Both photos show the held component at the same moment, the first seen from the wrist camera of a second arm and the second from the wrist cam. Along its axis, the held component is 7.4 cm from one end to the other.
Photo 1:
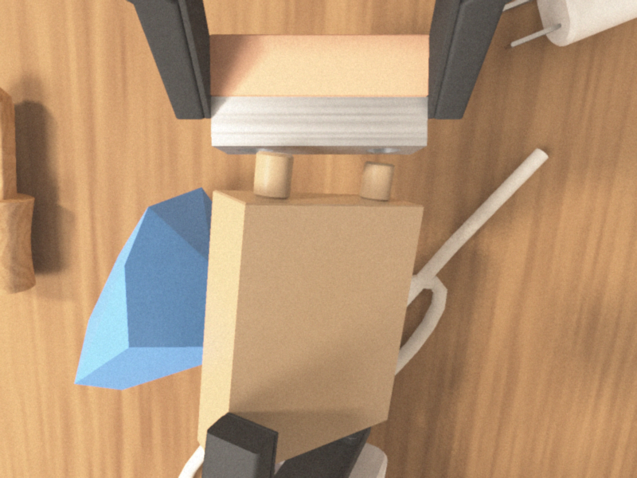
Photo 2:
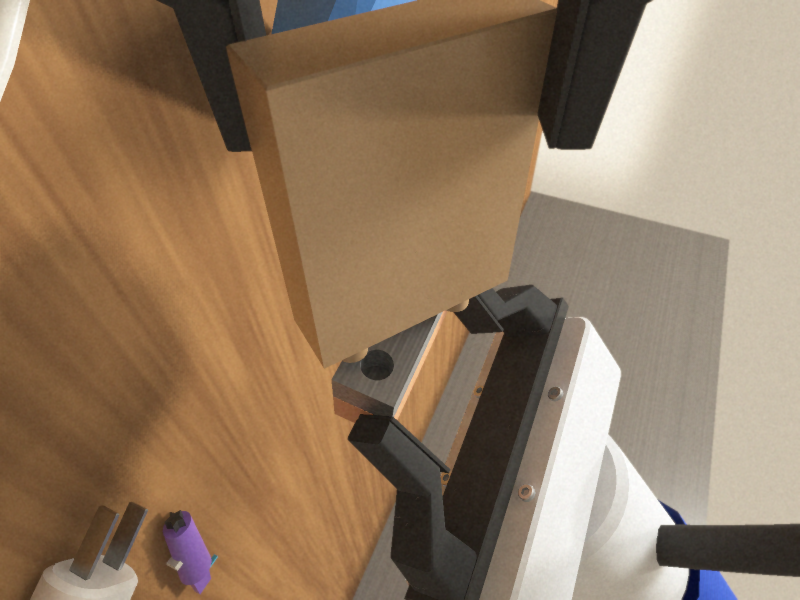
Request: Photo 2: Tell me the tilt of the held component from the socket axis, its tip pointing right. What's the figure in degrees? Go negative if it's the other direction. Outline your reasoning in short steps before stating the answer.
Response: Tip at x=404, y=325
50 mm back along its center line: x=402, y=157
If it were straight, that would be at x=426, y=187
The difference has a component of 28.1 px left
At about 5.43 px/mm, that's 28.1 / 5.43 = 5.2 mm
Its rear end leans asin(5.2 / 50) = 6° that way, so its tip points right
So: +6
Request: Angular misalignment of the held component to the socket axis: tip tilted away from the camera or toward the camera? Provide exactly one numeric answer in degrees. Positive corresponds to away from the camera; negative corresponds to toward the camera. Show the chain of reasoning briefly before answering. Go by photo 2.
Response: If it were straight, the held component would be seen about 30° from end-on
It's seen about 39° from end-on
Its rear end leans 39 - 30 = 9° away from the camera, so its tip points toward the camera
So: -9
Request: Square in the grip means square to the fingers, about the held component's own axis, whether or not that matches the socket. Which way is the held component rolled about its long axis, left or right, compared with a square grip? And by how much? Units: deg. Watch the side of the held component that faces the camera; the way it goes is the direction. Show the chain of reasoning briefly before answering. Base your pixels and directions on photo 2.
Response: Across its tip, its midline runs from x=337, y=357 to x=465, y=296
Square in the fingers, that would run from x=330, y=325 to x=479, y=325
So it's rolled about 32° right
So: Right, 32°
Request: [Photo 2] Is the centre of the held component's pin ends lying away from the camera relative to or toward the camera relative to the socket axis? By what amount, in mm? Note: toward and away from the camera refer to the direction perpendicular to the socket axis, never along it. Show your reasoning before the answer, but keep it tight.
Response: Photo 2: tip at x=404, y=325, socket at x=401, y=317
Photo 1: tip at x=332, y=158, socket at x=319, y=150
Let g be the gap along the axis, d the offset away from photo 2's camera, and s the offset to the right in photo 2
s ≈ 1.1 mm
In photo 2 it looks -2.0 mm out along the axis: 0.51 g + 0.86 d - 0.01 s = -2.0
In photo 1 it looks 1.7 mm out along the axis: 0.99 g + 0.03 d - 0.12 s = 1.7
Solving: g = 2.0 mm, d = -3.5 mm
So: Toward, 3.5 mm
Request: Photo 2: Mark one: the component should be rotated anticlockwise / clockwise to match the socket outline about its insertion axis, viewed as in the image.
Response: anticlockwise
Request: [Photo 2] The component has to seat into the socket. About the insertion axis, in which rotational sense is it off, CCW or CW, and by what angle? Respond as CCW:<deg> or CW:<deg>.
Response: CW:36
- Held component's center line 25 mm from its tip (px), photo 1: x=320, y=259
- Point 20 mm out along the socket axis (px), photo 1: x=319, y=233
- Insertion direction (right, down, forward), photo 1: [0.00, -1.00, -0.08]
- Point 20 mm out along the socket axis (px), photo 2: x=407, y=273
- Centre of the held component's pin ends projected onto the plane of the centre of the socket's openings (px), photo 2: x=403, y=329
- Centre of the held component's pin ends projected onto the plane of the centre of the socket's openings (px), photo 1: x=332, y=149
